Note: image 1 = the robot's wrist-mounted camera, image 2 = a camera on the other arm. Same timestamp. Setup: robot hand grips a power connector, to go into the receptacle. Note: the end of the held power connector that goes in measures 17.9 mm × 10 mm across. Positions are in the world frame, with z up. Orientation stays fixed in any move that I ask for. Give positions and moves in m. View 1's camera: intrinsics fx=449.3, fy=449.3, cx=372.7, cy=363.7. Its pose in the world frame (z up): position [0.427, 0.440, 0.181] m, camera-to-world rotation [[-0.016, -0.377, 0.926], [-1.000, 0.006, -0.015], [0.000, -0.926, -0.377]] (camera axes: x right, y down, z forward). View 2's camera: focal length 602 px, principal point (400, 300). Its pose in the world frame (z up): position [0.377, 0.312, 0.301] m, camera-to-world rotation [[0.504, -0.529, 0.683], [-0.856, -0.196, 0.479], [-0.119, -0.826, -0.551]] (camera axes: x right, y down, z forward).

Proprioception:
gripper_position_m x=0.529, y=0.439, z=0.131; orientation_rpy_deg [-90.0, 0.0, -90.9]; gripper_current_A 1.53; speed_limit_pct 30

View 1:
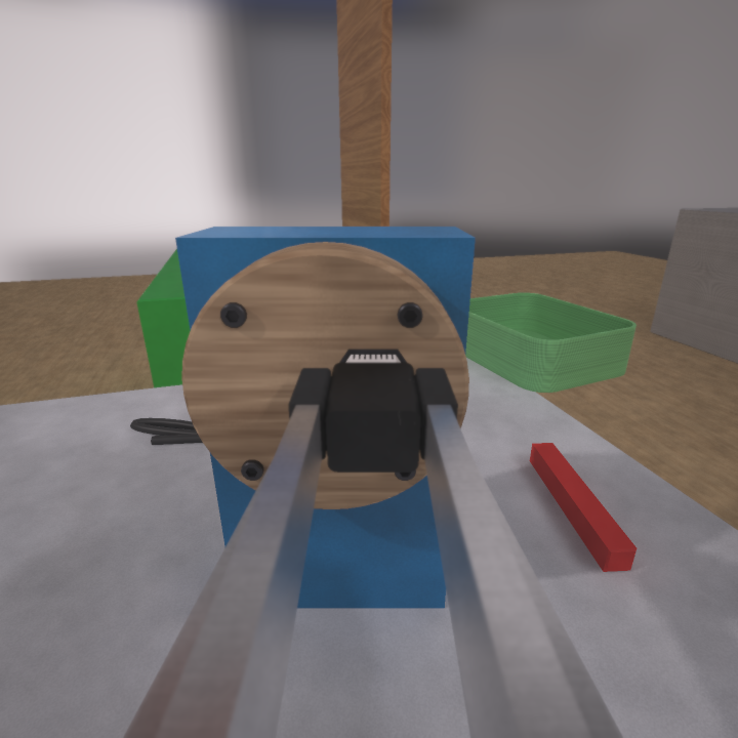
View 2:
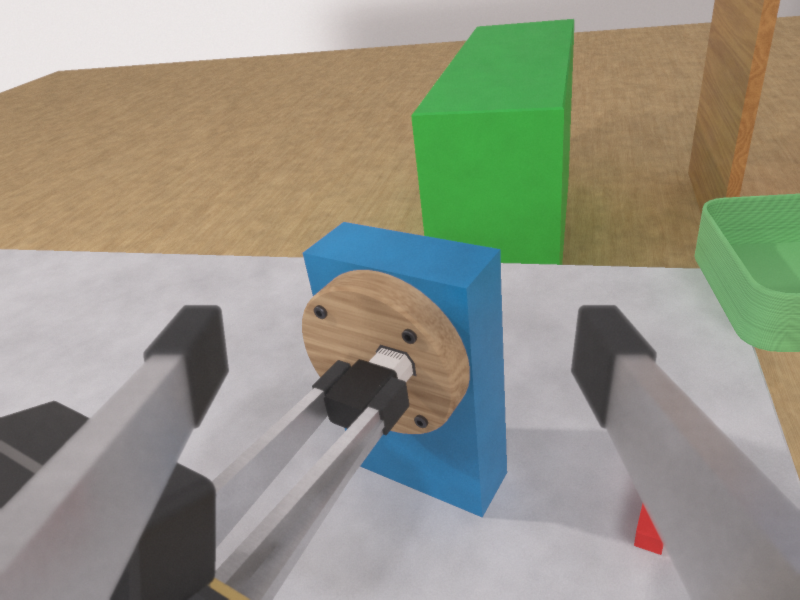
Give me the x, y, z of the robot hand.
x=0.529, y=0.439, z=0.131

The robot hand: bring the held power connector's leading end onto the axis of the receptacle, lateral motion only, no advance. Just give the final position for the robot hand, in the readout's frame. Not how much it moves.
x=0.529, y=0.439, z=0.131

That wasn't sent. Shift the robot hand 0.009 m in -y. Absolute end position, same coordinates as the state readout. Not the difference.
x=0.529, y=0.430, z=0.131
